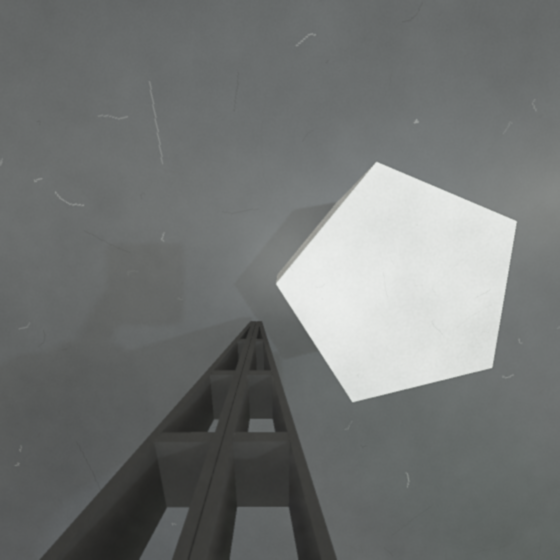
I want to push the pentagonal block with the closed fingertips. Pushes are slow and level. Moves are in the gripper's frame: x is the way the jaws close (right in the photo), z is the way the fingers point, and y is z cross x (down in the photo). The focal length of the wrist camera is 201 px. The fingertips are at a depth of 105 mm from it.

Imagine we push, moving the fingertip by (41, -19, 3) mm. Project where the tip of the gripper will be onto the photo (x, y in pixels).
(335, 295)

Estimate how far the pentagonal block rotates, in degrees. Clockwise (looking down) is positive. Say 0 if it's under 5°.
0
